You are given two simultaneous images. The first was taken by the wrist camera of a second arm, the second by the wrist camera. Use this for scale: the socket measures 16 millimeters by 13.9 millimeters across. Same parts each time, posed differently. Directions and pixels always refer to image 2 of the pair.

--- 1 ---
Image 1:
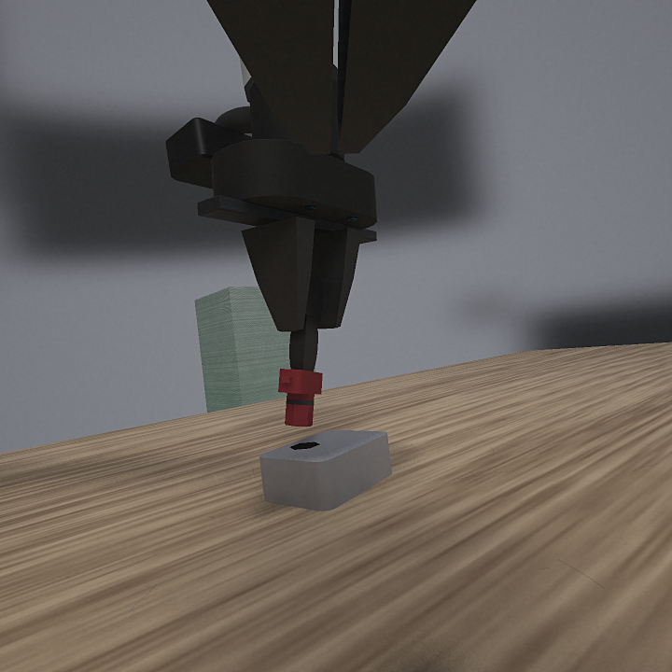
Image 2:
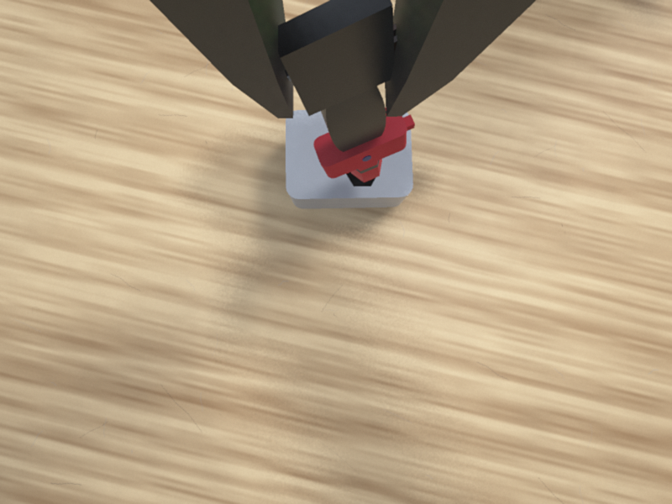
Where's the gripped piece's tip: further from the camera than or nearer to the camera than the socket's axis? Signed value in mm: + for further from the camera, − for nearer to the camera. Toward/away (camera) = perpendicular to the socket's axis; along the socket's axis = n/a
-1.2
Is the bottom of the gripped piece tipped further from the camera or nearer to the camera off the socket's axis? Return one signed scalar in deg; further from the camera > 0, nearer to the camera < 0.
-1
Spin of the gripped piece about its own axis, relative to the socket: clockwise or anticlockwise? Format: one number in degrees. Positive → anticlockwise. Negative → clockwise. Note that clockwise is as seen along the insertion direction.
19
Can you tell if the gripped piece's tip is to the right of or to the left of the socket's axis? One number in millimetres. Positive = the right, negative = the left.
1.6
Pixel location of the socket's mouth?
(362,171)

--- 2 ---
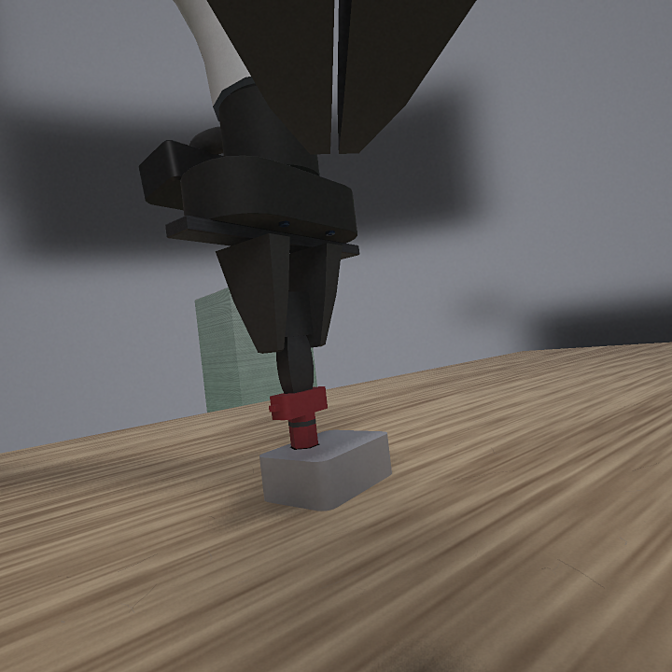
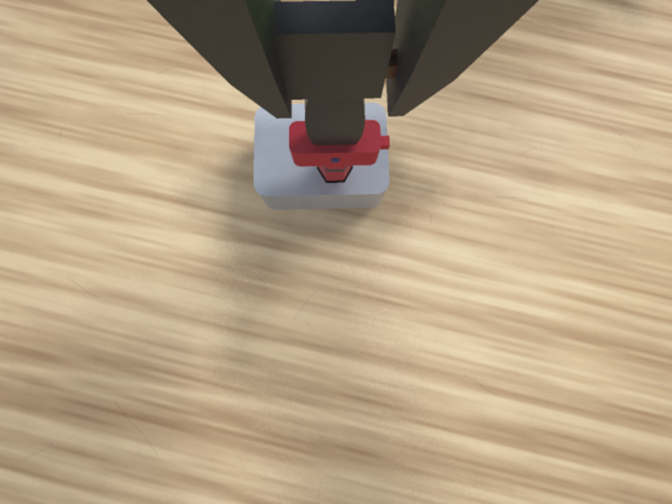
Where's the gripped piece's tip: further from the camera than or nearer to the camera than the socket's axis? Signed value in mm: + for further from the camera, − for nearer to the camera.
0.0
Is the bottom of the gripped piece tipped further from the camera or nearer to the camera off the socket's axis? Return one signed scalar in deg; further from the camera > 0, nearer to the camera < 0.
0
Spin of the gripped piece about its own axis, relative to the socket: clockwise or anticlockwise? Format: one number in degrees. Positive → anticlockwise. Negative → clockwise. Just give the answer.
0
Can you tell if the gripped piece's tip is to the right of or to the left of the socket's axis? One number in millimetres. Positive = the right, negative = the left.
0.0
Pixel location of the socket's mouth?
(334,167)

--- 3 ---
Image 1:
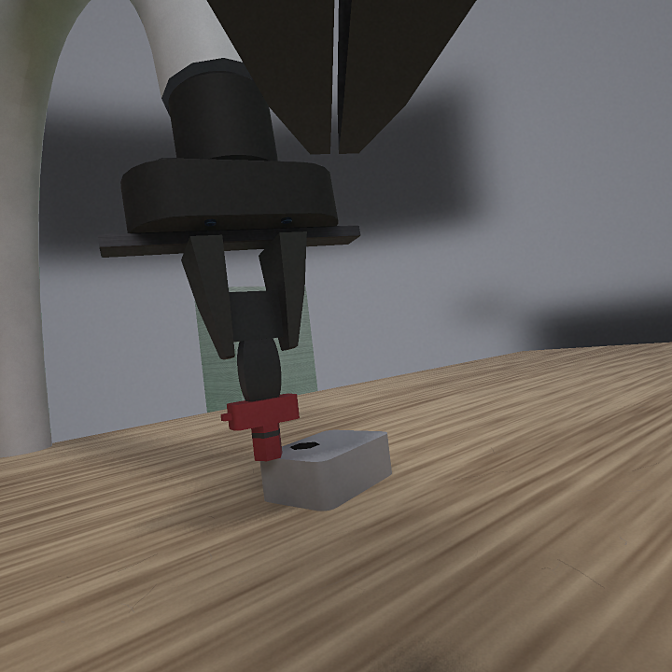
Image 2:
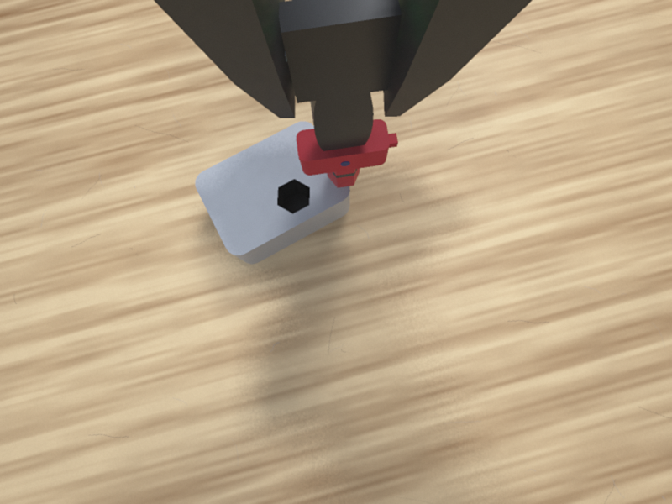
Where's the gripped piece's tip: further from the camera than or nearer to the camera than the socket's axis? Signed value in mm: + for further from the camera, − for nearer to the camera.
5.2
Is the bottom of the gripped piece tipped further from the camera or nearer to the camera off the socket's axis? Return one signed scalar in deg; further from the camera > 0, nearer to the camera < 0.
-1
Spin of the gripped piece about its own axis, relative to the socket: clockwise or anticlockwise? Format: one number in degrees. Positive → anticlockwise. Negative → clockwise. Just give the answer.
-21
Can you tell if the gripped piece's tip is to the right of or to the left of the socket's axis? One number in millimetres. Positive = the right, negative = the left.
22.9
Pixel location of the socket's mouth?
(293,196)

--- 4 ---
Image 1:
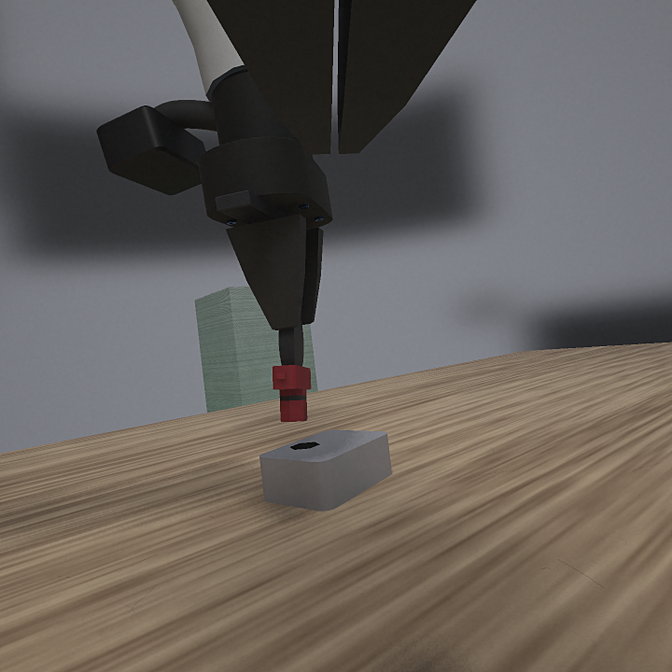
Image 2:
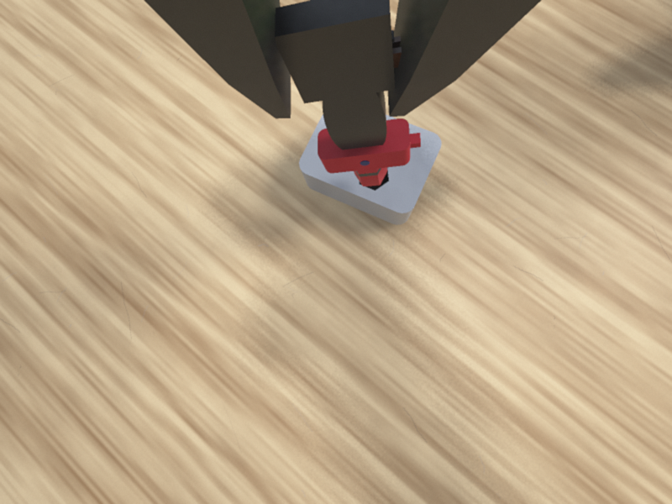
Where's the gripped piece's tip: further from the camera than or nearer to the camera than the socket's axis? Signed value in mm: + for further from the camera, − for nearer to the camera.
-4.7
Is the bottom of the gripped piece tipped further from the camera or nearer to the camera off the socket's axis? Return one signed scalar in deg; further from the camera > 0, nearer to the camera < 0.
-2
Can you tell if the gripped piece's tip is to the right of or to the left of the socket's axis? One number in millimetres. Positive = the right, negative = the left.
-1.0
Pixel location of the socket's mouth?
(373,174)

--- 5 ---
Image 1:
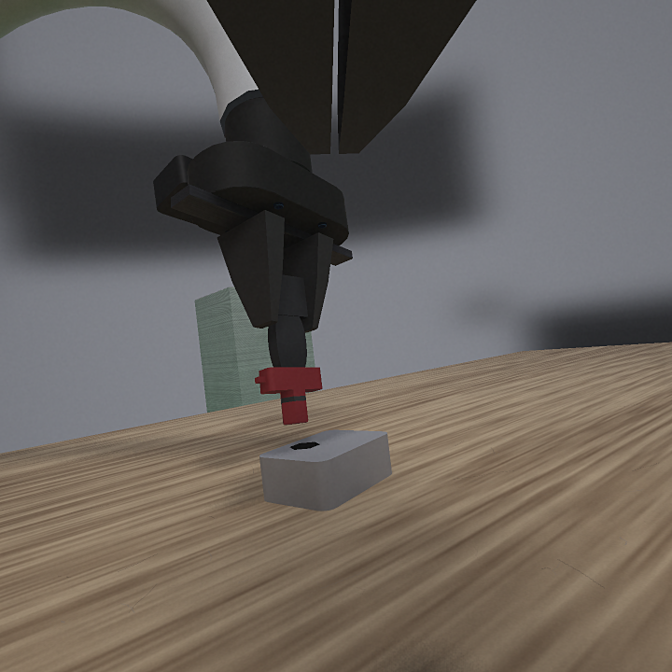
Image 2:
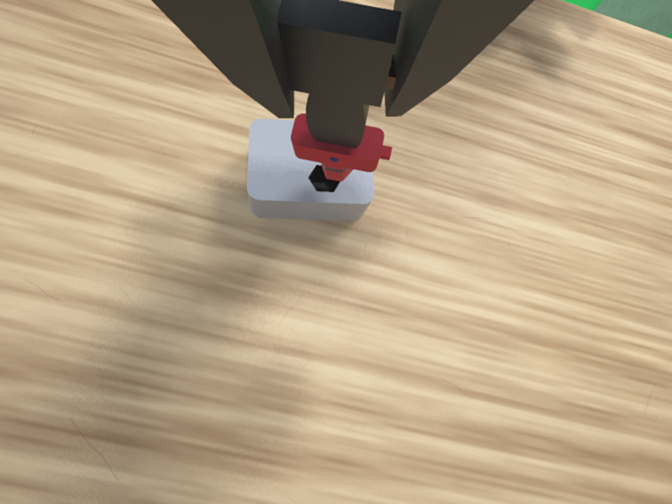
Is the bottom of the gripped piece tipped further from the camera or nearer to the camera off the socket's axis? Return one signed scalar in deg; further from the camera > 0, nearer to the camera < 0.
10
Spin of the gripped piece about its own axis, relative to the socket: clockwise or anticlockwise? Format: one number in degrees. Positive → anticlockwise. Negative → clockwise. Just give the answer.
-13
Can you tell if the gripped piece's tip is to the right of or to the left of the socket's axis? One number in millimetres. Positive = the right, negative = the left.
3.8
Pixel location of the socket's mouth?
(325,178)
